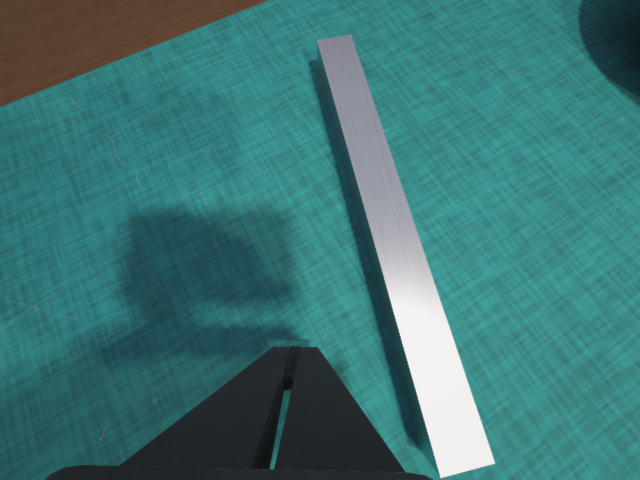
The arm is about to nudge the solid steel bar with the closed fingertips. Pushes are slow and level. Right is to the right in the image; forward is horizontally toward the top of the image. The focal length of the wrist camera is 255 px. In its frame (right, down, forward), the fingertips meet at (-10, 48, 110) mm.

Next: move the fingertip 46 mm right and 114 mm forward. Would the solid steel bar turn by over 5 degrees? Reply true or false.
true

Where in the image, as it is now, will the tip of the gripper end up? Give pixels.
(384, 127)

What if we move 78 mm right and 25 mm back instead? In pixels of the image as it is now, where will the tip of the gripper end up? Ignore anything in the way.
(488, 418)
